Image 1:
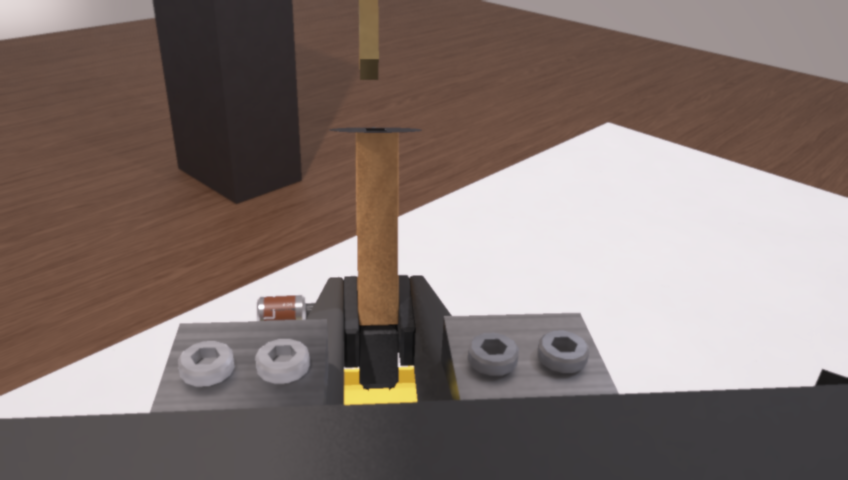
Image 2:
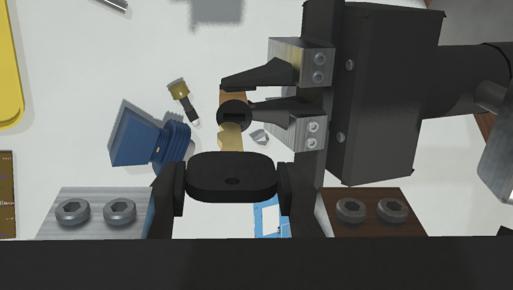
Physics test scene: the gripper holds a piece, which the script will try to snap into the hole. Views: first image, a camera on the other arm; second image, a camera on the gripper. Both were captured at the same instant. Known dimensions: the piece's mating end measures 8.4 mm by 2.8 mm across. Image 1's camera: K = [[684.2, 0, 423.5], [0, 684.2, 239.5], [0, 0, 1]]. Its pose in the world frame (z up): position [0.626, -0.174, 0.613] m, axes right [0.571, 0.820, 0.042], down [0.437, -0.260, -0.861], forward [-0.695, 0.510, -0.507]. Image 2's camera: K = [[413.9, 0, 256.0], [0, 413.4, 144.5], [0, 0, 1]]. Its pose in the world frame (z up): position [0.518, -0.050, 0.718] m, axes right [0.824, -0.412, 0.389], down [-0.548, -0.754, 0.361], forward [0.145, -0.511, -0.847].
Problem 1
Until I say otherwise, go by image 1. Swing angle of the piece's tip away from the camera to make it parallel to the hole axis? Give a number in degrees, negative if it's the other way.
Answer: 0
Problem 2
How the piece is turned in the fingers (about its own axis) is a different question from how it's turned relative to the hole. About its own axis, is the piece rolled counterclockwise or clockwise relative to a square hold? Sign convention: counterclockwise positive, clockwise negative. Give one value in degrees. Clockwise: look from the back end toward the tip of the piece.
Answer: 0
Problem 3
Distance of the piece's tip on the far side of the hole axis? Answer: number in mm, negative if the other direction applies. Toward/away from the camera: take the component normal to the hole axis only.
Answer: 2
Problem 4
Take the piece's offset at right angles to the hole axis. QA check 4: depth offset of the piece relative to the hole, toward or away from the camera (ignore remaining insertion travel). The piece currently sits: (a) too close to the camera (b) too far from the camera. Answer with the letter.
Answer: b
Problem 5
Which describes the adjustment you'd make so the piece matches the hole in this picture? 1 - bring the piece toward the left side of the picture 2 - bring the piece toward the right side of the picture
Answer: 2
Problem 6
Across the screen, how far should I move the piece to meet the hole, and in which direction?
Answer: 1 mm to the right
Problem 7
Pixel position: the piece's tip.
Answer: (369, 80)
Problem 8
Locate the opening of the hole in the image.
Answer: (375, 130)
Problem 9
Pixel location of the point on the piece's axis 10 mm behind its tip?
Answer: (368, 12)
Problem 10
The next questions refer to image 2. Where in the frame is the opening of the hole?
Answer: (234, 116)
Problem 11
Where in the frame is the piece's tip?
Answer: (228, 125)
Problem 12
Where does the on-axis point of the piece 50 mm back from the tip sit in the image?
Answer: (232, 189)
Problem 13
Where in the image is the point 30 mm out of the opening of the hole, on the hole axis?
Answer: (237, 146)
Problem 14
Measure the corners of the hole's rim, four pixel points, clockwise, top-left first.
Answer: (223, 112), (245, 113), (245, 120), (223, 120)
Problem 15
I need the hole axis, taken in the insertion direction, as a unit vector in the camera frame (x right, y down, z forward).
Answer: [-0.08, -0.38, 0.92]
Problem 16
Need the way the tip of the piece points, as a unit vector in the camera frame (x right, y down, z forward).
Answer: [-0.08, -0.38, 0.92]
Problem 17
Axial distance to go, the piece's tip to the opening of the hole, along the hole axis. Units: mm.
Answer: 8 mm
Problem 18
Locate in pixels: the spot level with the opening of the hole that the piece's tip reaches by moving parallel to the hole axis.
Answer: (228, 118)
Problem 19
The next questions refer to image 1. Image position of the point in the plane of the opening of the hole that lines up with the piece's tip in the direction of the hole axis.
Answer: (369, 129)
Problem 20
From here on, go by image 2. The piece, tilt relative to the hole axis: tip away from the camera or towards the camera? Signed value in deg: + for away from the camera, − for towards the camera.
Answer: 0
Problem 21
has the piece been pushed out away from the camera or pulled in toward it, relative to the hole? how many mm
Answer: pushed out away from the camera, 1 mm
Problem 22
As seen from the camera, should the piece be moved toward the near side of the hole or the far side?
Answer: near
